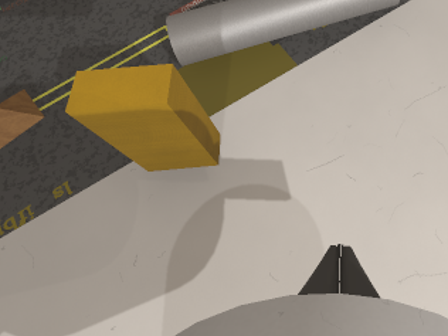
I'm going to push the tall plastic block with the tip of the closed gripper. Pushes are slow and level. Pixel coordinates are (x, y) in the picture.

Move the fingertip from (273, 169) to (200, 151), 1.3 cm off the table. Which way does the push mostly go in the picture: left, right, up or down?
left

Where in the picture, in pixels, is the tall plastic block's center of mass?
(158, 125)

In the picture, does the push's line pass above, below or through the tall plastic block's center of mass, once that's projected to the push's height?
Through it

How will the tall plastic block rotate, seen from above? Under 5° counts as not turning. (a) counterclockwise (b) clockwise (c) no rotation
c
